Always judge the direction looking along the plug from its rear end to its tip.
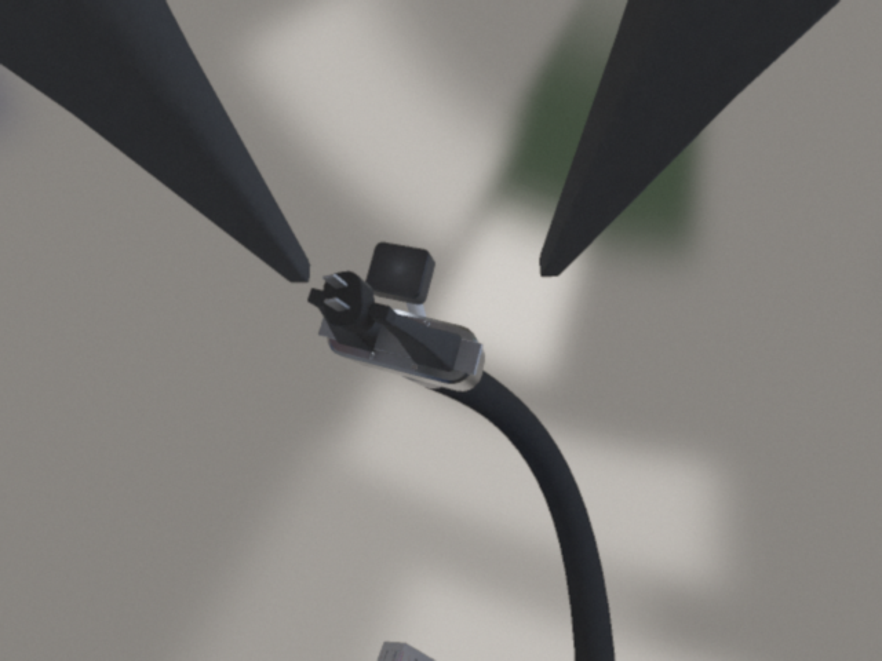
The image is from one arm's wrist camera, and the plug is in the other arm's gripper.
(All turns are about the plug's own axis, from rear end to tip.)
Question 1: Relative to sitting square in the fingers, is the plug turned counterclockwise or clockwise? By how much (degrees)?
23° clockwise
